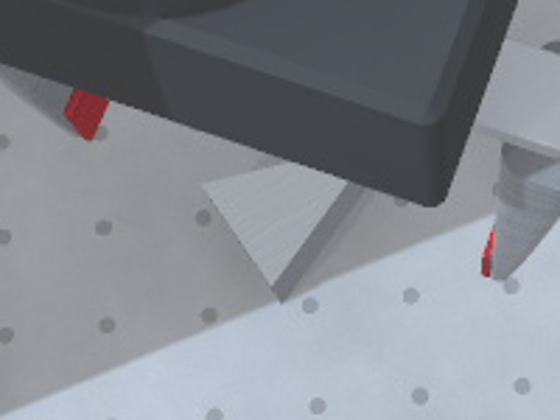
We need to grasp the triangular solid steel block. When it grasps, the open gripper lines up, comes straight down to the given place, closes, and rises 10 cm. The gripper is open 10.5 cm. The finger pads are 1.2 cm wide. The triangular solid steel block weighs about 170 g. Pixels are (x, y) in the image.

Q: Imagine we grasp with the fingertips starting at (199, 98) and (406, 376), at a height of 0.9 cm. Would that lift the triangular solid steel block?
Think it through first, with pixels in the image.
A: Way in: clear.
The fingers overlap it by 1.6 cm from their tips.
Width at the pads: 2.8 cm
Once gripped, the pads press on it about 20° from head-on.
Weight: about 170 g
Center of mass: (288, 214), 0.0 cm horizontally from the middle of where it's gripped
The pads can hold that.
Answer: Yes.
